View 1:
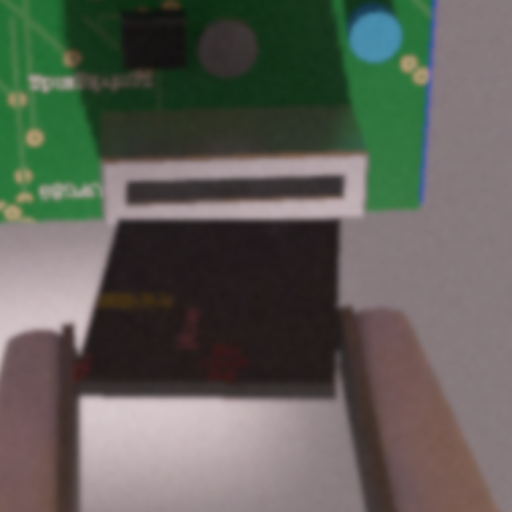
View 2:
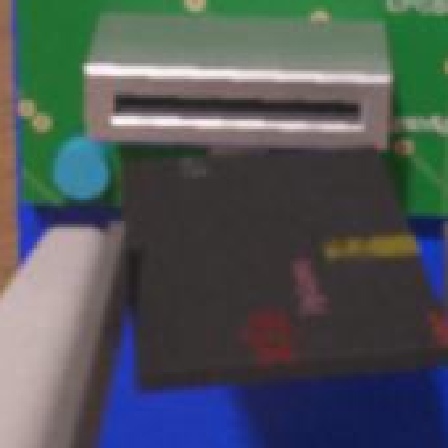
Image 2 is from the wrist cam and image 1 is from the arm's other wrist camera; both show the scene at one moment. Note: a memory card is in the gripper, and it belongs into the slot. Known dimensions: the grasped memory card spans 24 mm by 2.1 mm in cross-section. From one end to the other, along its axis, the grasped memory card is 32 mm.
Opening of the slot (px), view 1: (235, 190)
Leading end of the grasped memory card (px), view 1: (229, 226)
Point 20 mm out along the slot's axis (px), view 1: (249, 275)
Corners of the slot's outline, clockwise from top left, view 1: (126, 182), (343, 175), (343, 197), (126, 204)
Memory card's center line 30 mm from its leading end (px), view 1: (205, 378)
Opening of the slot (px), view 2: (237, 111)
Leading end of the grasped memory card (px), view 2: (248, 162)
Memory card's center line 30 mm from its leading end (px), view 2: (295, 353)
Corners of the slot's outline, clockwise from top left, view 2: (113, 94), (362, 102), (361, 127), (113, 119)
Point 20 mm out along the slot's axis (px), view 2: (229, 216)
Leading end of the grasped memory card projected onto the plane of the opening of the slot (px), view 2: (251, 114)
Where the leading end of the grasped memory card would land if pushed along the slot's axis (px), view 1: (223, 187)
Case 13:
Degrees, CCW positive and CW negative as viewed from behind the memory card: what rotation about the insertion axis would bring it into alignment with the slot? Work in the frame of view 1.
-2°
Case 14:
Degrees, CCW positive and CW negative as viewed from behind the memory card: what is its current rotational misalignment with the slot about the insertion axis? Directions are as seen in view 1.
2°
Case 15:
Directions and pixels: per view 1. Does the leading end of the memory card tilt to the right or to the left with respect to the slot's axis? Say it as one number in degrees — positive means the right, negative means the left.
8
